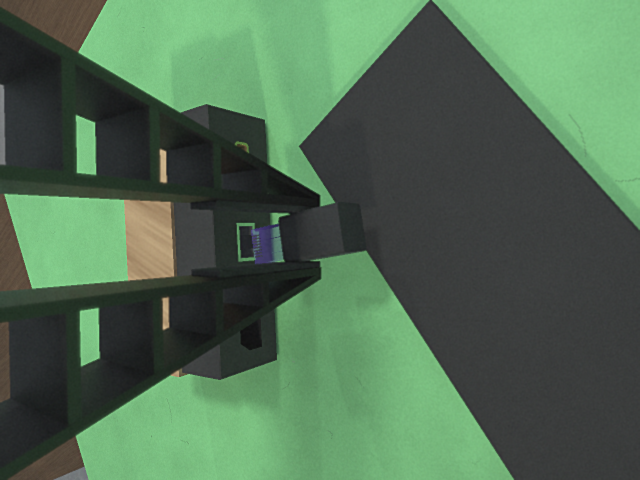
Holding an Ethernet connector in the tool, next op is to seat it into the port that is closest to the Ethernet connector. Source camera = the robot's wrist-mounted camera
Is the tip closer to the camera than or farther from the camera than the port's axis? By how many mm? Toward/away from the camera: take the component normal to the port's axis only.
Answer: Closer, 8 mm
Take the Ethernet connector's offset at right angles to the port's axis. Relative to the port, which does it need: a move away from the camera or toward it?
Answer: away
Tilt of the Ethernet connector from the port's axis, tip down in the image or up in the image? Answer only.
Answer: Down
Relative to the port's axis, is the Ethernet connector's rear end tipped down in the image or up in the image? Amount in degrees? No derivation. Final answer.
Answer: Up, 7 degrees
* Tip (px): (259, 246)
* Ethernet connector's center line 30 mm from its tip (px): (330, 231)
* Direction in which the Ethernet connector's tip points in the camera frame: [-0.80, 0.16, 0.58]
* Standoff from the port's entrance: 14 mm
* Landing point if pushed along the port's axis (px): (231, 248)
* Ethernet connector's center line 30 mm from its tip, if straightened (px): (330, 243)
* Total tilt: 7 degrees
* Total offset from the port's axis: 8 mm
